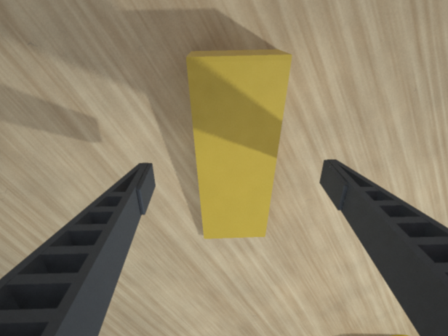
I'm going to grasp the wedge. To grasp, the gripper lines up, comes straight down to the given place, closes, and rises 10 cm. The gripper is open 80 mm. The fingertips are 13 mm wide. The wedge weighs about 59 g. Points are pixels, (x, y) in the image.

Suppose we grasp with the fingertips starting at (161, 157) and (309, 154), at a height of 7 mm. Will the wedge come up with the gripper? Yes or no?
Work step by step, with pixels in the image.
Way in: clear.
The fingers overlap it by 9 mm from their tips.
Width at the pads: 40 mm
Once gripped, the pads press on it head-on.
Weight: about 59 g
Center of mass: (235, 140), 10 mm horizontally from the middle of where it's gripped
The pads can hold that.
Answer: Yes
